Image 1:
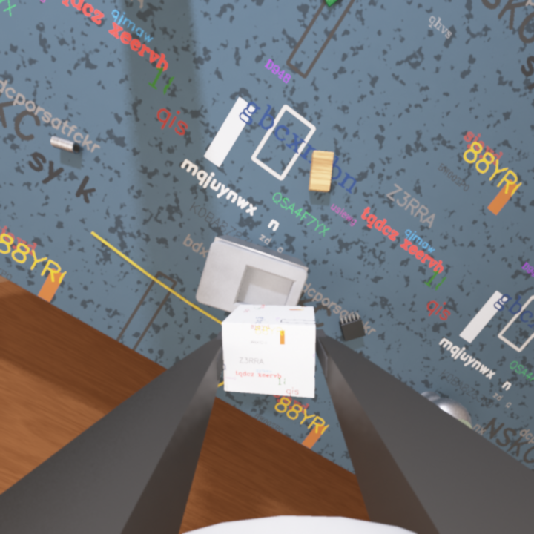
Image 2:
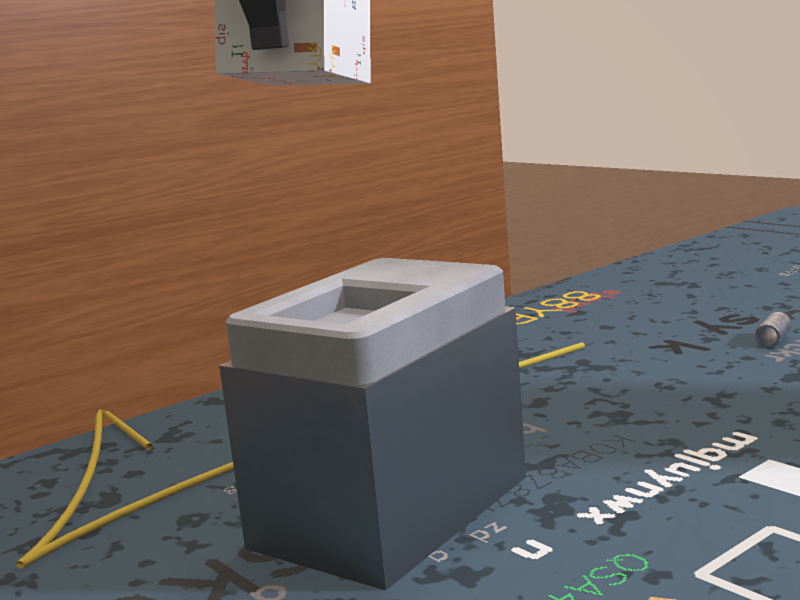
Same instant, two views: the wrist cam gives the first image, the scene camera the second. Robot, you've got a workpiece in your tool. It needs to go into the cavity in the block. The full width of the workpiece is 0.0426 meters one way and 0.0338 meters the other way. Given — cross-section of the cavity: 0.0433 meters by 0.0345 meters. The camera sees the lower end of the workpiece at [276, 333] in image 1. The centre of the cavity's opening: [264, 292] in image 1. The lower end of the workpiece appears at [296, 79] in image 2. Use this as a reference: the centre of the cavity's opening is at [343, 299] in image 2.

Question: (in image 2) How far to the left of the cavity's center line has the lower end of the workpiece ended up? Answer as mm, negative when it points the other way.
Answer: 7.0
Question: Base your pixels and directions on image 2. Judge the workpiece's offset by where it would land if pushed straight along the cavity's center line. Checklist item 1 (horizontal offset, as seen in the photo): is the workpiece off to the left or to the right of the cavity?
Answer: Left
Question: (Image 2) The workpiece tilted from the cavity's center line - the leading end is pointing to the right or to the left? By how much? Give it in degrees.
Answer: Left, 6°
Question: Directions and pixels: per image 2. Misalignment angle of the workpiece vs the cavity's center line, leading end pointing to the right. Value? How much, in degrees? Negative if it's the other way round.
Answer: -6
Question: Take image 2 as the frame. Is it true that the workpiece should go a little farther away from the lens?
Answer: Yes
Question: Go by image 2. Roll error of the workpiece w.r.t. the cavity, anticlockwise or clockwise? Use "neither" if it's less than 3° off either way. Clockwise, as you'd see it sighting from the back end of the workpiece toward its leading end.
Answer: Anticlockwise
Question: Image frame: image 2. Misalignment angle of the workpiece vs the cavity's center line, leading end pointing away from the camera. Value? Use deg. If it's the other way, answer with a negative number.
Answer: -8
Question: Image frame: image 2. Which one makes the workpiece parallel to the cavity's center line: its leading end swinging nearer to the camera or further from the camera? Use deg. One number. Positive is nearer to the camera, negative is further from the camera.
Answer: -8
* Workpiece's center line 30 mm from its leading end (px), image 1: [268, 358]
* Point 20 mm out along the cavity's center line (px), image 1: [264, 299]
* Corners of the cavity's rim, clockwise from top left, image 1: [247, 267], [294, 282], [281, 317], [235, 303]
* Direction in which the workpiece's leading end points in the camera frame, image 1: [0.13, -0.12, 0.98]
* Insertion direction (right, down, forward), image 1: [-0.03, -0.17, 0.99]
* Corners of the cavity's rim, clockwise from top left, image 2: [260, 312], [342, 280], [422, 286], [343, 322]
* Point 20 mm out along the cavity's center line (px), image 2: [336, 240]
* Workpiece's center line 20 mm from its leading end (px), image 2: [296, 12]
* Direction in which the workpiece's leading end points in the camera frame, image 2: [0.00, 0.99, 0.12]
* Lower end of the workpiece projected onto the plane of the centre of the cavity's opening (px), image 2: [322, 306]
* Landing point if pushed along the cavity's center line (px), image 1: [273, 297]
